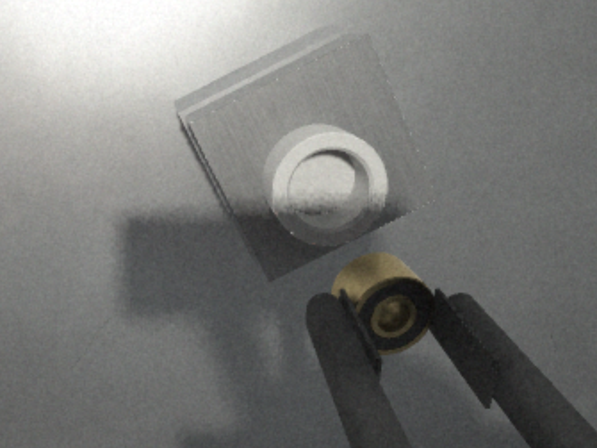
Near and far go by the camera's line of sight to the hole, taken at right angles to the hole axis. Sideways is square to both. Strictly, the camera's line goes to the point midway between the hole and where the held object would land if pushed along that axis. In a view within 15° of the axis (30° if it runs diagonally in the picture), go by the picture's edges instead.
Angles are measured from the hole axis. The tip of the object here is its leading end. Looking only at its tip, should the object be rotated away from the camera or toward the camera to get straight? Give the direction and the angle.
Away from the camera, 7°
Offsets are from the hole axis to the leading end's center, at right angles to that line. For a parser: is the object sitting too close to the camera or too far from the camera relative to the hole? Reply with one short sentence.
It is too far from the camera.
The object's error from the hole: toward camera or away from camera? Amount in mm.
Away from camera, 21.5 mm.
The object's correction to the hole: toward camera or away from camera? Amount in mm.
Toward camera, 21.5 mm.
